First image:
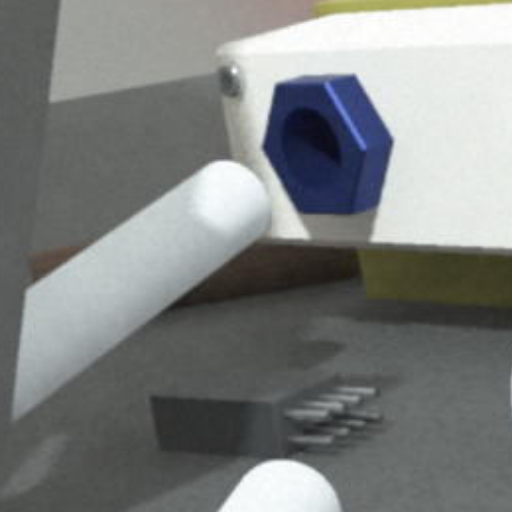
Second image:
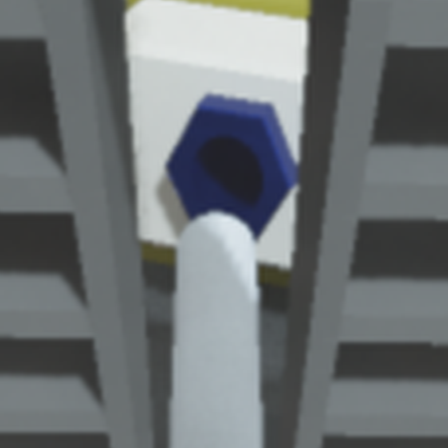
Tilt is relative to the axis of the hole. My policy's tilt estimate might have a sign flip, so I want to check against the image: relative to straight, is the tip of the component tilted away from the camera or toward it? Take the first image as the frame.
The tip is tilted away from the camera.

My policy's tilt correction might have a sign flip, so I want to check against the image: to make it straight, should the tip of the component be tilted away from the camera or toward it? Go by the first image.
The tip should be tilted toward the camera.

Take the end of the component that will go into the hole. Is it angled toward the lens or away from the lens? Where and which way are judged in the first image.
Away from the lens

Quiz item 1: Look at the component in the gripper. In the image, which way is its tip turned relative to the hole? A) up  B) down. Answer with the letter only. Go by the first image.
A

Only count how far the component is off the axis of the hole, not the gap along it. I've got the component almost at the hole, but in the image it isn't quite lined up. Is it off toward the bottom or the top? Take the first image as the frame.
bottom

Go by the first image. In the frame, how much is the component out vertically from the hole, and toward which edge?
4.1 mm, toward the bottom edge

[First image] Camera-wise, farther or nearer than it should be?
Nearer

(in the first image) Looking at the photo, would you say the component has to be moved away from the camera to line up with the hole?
Yes

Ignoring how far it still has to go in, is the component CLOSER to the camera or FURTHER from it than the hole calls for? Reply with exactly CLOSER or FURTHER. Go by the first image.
CLOSER
